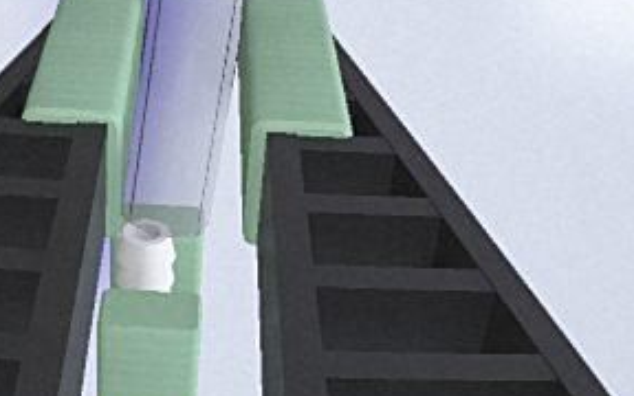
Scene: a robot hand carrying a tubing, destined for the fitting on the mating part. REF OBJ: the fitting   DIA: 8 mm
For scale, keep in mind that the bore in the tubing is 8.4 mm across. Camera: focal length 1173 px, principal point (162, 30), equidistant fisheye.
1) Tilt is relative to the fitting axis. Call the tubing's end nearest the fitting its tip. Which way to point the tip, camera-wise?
Away from the camera.
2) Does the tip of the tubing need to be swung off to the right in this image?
Yes.
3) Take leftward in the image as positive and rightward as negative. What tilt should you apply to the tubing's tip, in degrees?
-5°
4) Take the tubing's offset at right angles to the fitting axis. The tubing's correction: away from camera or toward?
Away from the camera.
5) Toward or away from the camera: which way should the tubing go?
Away from the camera
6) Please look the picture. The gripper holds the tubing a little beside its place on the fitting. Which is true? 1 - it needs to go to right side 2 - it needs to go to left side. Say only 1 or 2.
2
